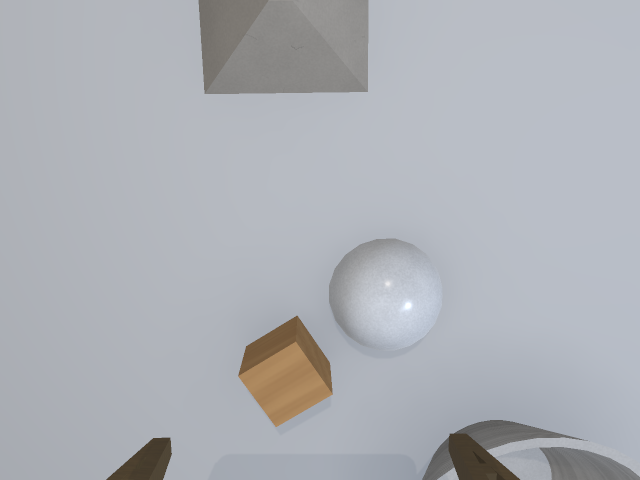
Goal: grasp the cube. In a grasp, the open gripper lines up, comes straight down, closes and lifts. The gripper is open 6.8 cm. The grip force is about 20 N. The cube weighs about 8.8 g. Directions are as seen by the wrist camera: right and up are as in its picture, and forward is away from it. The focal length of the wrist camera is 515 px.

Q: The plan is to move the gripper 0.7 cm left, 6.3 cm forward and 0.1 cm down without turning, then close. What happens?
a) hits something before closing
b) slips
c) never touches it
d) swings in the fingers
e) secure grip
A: e
